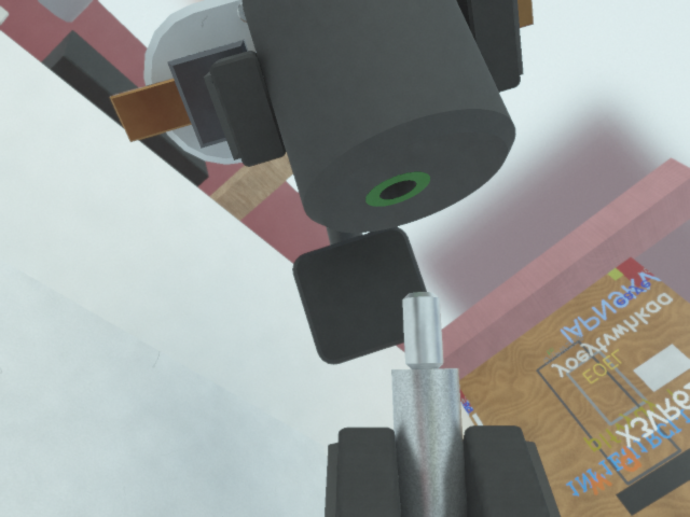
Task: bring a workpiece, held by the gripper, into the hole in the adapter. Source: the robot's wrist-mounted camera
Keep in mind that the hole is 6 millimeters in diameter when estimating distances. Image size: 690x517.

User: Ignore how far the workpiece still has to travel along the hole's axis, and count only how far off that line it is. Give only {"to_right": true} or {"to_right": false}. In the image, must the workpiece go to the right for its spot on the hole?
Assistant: {"to_right": true}
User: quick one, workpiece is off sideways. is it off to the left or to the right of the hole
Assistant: to the left
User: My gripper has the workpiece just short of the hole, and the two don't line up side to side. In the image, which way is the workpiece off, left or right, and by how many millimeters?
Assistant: Left, 2.1 mm
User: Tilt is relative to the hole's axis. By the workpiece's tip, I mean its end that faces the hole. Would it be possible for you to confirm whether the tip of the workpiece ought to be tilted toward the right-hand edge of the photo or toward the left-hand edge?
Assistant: It ought to be tilted toward the left-hand edge.
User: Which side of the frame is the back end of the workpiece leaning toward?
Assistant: Left
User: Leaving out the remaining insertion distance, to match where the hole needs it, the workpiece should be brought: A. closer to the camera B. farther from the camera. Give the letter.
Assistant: A
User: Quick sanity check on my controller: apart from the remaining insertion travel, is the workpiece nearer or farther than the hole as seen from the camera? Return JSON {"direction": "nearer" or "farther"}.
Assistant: {"direction": "farther"}
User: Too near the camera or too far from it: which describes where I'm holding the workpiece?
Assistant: Too far from it.
